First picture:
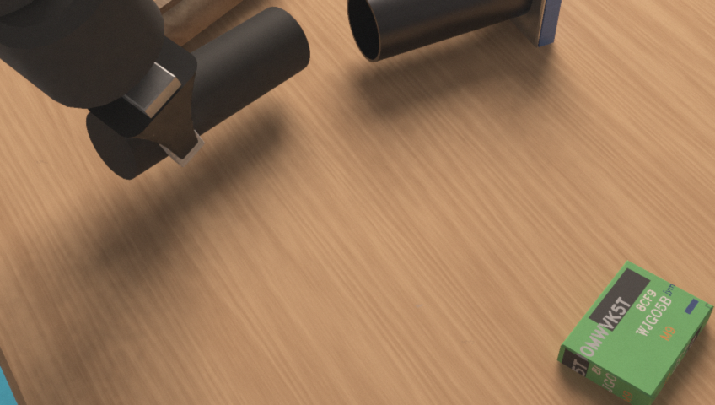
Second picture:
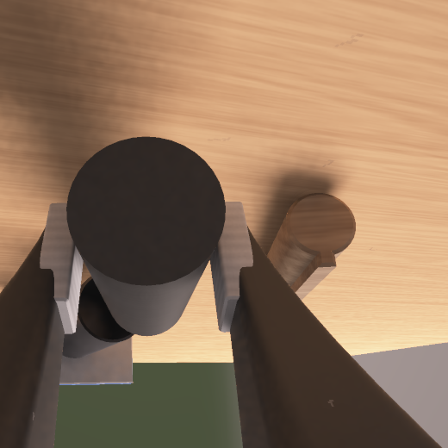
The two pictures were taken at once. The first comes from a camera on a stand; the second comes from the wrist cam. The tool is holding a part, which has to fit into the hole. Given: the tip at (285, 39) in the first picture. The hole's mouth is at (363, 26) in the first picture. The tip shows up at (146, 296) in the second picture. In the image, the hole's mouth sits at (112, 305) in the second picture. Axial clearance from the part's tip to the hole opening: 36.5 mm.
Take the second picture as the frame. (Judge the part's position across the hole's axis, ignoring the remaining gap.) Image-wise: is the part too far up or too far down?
Too far down
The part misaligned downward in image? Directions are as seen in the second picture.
Yes
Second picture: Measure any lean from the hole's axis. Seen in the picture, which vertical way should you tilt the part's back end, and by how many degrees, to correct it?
Up, 2°
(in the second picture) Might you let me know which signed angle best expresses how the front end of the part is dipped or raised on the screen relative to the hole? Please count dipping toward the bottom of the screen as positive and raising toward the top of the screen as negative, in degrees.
-2°
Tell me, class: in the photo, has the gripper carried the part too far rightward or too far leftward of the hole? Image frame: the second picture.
It has carried it too far rightward.
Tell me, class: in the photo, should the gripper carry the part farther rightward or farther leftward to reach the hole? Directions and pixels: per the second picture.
It should carry it farther leftward.
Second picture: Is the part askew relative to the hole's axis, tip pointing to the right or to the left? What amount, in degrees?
Right, 21 degrees
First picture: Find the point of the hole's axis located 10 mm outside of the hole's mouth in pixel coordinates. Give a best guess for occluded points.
(343, 32)
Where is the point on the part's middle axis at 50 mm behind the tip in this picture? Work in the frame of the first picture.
(198, 92)
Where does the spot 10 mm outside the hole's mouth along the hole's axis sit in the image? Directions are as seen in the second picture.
(118, 301)
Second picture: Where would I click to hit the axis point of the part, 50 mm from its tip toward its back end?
(146, 264)
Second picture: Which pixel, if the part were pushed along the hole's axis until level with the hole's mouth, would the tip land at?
(118, 312)
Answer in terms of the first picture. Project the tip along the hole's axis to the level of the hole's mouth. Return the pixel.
(360, 16)
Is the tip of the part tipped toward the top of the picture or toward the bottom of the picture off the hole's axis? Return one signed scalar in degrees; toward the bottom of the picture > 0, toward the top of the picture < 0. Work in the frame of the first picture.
-12
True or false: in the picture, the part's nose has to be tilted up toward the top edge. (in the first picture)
False
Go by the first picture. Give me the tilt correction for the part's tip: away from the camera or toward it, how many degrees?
Toward the camera, 17°
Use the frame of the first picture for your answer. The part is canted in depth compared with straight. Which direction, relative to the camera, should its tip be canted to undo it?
Toward the camera
